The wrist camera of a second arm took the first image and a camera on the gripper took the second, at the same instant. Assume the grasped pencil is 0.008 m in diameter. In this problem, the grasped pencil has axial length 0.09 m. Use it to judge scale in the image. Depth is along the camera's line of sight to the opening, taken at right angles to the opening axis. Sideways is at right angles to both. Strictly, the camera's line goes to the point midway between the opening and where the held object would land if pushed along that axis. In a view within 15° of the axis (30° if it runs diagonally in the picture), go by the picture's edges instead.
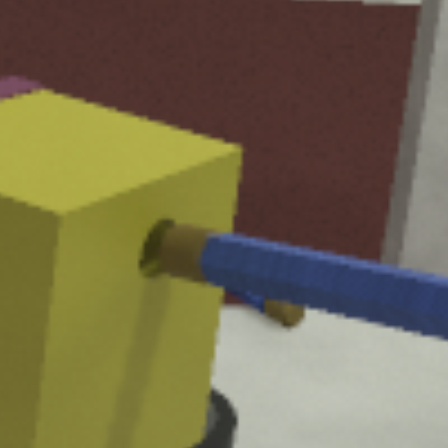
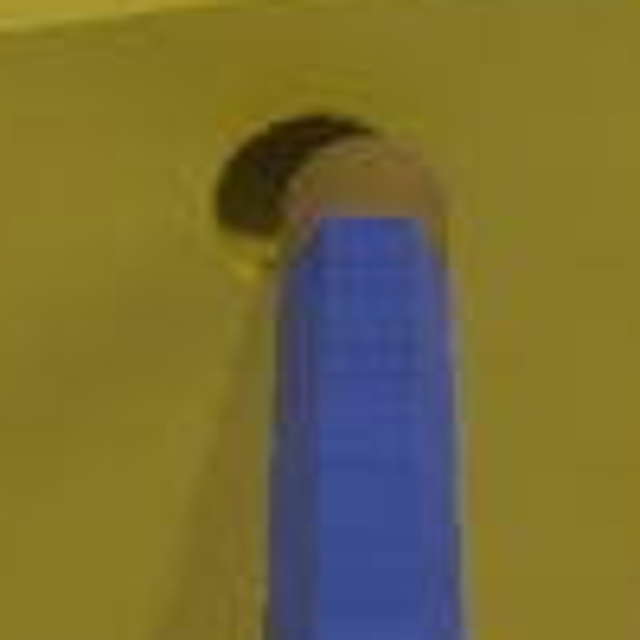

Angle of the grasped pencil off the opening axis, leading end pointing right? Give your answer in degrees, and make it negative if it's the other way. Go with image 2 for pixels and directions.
9
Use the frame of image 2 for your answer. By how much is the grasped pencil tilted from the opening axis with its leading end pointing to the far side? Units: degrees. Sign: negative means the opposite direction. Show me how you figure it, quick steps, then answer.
Leading end at (363, 207)
30 mm back along its center line: (363, 498)
If it were straight, that would be at (523, 593)
The difference has a component of 130.2 px to the near side
At about 17.47 px/mm, that's 130.2 / 17.47 = 7.5 mm
Its rear end leans asin(7.5 / 30) = 14° that way, so its leading end points to the far side
=> 14
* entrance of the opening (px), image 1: (158, 250)
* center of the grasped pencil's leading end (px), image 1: (173, 249)
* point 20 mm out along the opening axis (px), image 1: (278, 291)
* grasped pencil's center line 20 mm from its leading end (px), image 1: (275, 271)
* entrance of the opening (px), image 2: (304, 201)
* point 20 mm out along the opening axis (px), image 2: (402, 447)
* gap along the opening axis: 1.0 mm
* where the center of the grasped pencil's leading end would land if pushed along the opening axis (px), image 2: (358, 195)
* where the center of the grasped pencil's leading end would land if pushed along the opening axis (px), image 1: (167, 247)
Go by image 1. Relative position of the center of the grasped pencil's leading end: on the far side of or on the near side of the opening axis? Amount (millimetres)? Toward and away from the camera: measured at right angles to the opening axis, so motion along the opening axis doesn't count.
far side, 2.5 mm
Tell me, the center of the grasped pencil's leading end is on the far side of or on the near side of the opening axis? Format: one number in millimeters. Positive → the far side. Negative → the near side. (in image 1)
2.5
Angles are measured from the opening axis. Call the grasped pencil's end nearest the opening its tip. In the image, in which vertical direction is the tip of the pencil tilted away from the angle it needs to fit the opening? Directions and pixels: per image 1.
Down
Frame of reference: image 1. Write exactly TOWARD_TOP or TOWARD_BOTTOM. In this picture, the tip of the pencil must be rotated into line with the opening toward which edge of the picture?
TOWARD_TOP
